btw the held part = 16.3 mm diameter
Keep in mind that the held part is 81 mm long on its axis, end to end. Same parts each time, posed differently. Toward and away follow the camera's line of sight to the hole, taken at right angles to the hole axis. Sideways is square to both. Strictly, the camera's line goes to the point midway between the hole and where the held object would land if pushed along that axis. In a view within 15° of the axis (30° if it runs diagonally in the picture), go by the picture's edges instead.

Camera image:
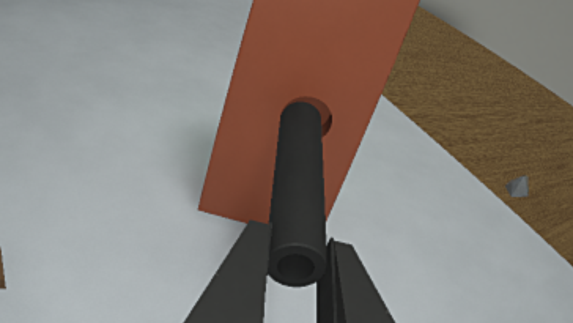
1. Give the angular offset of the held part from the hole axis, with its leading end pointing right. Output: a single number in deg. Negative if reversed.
0
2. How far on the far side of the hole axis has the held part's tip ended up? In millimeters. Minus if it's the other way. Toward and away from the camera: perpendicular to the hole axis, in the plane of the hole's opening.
-0.3

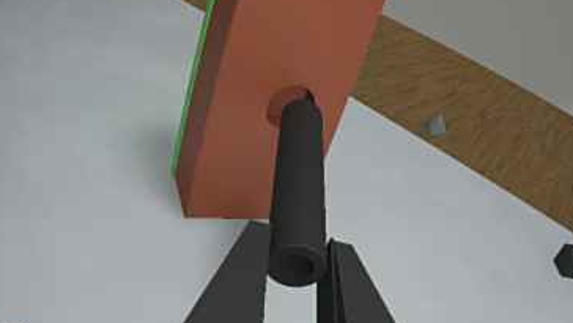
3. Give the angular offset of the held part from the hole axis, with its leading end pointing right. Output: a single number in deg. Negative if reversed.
16
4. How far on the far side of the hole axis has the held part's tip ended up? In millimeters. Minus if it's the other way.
2.6

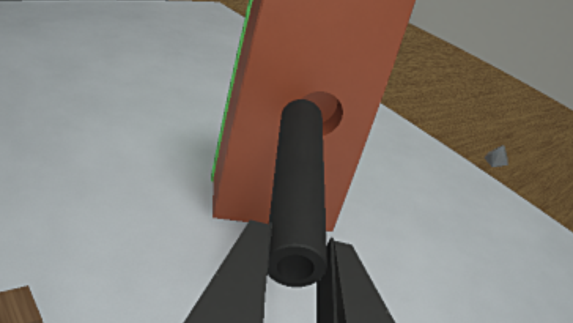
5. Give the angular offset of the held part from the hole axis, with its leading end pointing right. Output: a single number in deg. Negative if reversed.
9
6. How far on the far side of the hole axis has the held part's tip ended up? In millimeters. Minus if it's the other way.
-3.7

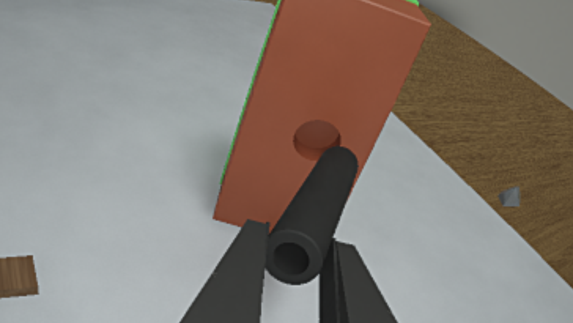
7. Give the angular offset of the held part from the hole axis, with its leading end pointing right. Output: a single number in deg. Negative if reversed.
11
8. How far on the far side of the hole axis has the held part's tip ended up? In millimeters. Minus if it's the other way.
2.9

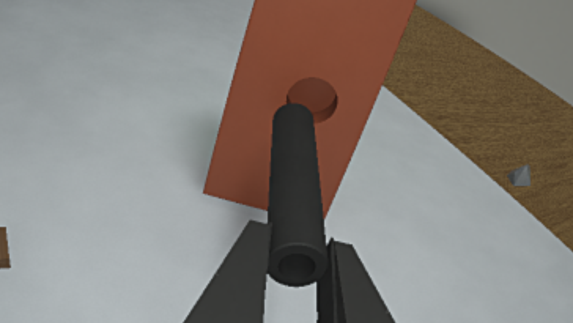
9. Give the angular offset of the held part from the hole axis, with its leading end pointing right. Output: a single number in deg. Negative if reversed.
-2
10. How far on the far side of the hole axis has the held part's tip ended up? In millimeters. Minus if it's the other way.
6.4

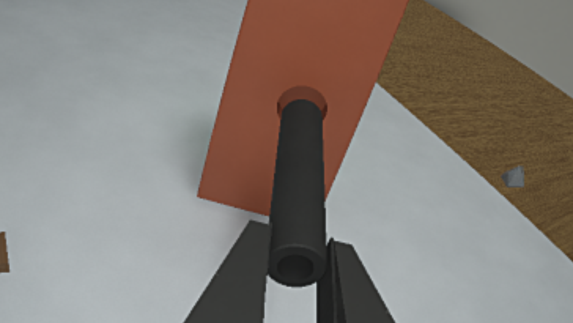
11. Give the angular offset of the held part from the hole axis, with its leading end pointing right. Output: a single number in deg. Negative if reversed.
0
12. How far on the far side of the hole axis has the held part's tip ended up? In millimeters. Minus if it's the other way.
0.0

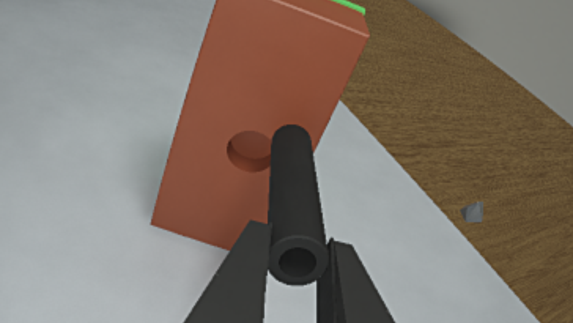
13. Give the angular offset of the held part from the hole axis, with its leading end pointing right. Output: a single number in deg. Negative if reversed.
-2
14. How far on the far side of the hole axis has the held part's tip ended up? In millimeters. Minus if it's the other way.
-8.9

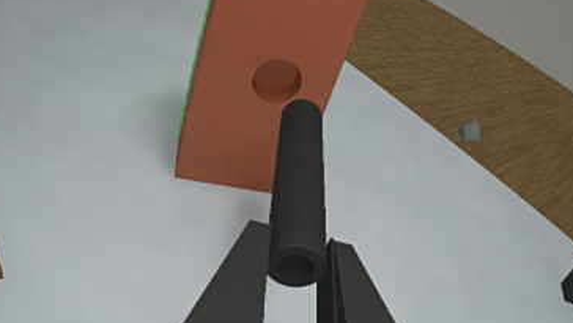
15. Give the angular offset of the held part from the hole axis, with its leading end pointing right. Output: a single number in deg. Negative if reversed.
8
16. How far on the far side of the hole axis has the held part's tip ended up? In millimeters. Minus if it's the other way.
9.2
